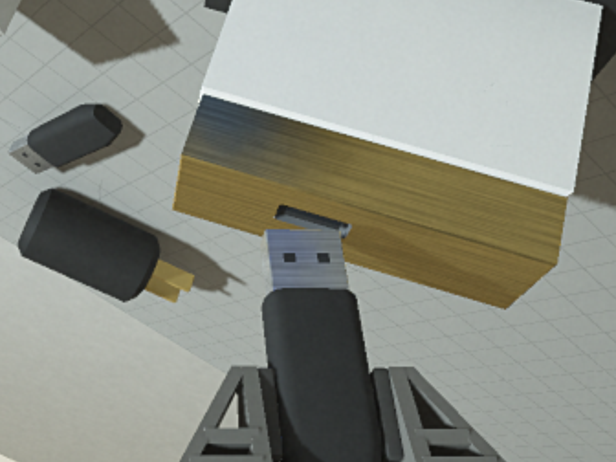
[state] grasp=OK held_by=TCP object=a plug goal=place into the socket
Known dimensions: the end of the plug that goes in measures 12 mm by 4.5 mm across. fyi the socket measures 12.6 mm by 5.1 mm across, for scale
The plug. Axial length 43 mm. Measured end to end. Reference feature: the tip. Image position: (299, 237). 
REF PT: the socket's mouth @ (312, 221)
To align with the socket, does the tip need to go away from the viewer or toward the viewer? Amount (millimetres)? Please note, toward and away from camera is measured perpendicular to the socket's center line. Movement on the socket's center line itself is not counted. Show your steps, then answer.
Tip at (299, 237), socket at (312, 221)
Gap along the axis ≈ 6.9 mm
Pushed straight in, it lands at (309, 201)
Its miss has a component of 18.6 px toward the viewer
Scale that way ≈ 3.31 px/mm
Offset = 18.6 / 3.31 = 5.6 mm
Answer: away, 5.6 mm

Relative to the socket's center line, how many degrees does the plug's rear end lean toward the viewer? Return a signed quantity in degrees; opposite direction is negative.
+7

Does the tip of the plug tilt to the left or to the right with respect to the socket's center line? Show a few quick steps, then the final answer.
Tip at (299, 237)
30 mm back along its center line: (322, 405)
If it were straight, that would be at (251, 405)
The difference has a component of 68.1 px to the right
At about 6.96 px/mm, that's 68.1 / 6.96 = 9.8 mm
Its rear end leans asin(9.8 / 30) = 19° that way, so its tip points to the left
Answer: left

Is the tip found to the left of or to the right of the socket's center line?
left

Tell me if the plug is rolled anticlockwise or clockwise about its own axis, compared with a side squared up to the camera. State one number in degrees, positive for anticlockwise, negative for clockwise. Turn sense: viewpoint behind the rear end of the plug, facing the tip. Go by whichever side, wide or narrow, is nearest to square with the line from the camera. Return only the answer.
-17

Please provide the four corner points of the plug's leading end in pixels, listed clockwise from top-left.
(264, 228), (339, 228), (332, 245), (259, 244)

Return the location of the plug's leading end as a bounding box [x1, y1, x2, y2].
[259, 228, 339, 245]

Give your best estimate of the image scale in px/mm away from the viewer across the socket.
3.2

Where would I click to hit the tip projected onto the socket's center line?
(302, 256)
